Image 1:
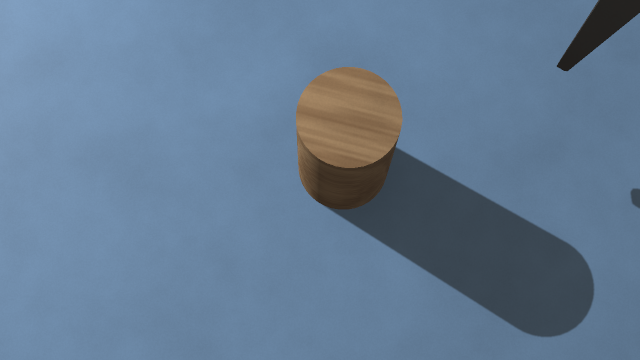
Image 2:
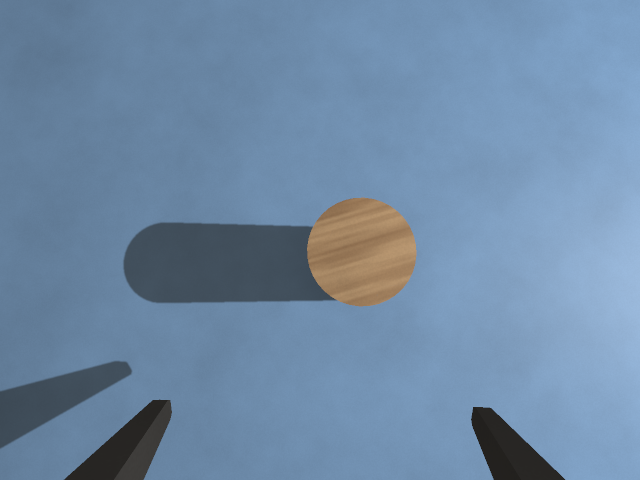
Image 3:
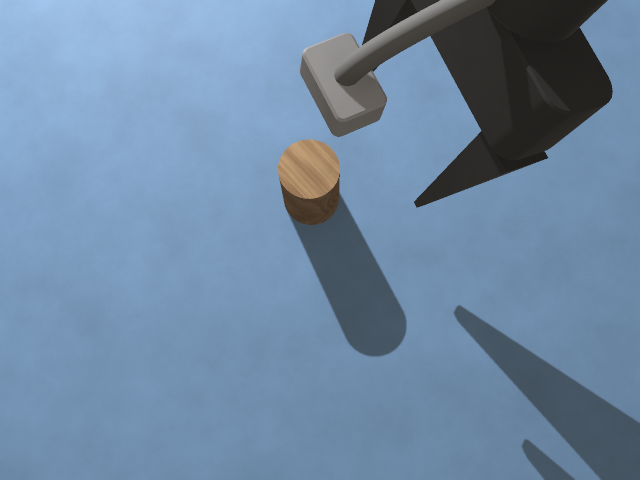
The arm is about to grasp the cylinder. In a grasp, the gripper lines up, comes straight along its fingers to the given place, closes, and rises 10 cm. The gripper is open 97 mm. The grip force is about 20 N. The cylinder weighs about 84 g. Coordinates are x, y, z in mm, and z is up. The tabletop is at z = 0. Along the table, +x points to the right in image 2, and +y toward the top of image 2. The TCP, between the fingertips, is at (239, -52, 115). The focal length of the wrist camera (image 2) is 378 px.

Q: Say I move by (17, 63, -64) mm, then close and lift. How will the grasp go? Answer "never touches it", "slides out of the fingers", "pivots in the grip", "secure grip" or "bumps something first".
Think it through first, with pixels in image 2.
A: Open fingertips: (260, 239) and (450, 243)
Their height above the table: 51 mm
Way in: clear.
The fingers overlap it by 35 mm from their tips.
Width at the pads: 46 mm
Once gripped, the pads press on it head-on.
Weight: about 84 g
Center of mass: (354, 258)
The pads can hold that.
Answer: secure grip

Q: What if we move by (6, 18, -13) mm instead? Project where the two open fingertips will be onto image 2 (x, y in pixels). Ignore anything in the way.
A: (204, 343) and (472, 348)

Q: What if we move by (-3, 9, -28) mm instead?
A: (193, 360) and (435, 365)

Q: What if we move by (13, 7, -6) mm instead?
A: (217, 380) and (504, 386)

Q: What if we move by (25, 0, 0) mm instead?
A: (247, 406) and (549, 413)
